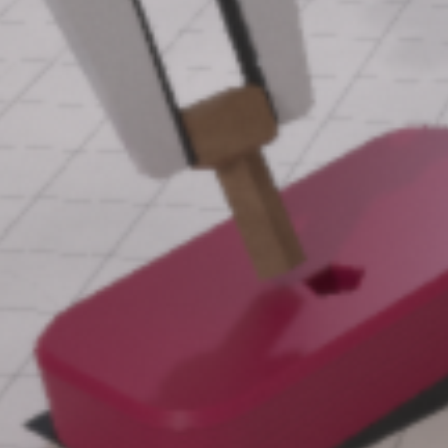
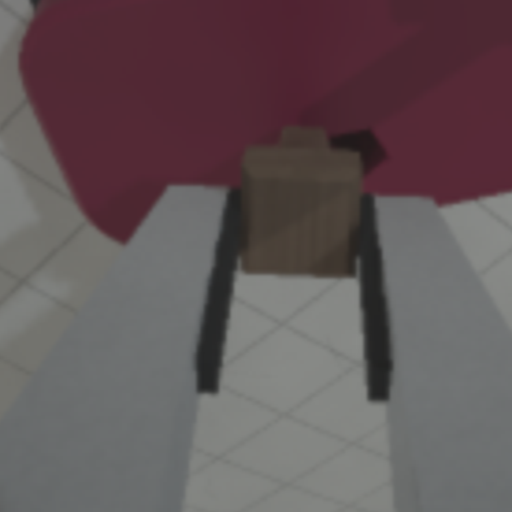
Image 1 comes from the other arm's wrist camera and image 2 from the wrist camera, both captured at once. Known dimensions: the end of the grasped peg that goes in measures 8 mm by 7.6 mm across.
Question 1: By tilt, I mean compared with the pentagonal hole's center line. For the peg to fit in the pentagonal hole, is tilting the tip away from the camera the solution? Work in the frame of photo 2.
No

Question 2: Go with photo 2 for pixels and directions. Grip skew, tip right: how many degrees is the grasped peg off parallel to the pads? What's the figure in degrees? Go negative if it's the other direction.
0

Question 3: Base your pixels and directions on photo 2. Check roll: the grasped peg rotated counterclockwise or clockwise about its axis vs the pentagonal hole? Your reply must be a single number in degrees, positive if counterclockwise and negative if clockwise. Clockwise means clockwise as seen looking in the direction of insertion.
-15

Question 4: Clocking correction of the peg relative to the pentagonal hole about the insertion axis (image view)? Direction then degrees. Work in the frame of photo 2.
CCW 15 deg

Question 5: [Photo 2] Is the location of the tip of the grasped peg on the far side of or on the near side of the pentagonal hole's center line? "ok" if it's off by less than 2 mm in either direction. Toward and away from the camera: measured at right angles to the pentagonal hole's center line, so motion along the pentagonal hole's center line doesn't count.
Near side

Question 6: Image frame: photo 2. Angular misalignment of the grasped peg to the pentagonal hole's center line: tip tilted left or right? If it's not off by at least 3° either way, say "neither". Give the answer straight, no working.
neither
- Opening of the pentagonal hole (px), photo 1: x=334, y=279
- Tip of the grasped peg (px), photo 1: x=280, y=270
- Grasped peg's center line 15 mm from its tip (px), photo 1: x=240, y=173
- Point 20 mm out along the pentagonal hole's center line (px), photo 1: x=313, y=156
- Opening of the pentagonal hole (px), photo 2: x=354, y=156
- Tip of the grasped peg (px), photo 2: x=302, y=152
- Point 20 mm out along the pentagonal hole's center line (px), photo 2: x=369, y=265
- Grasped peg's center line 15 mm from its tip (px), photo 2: x=301, y=190
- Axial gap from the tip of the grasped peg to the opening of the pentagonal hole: 3 mm
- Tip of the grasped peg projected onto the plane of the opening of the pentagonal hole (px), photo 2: x=302, y=138
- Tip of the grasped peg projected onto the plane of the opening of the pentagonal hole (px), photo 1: x=283, y=288

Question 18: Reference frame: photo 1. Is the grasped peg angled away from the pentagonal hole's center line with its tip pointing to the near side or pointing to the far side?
Near side
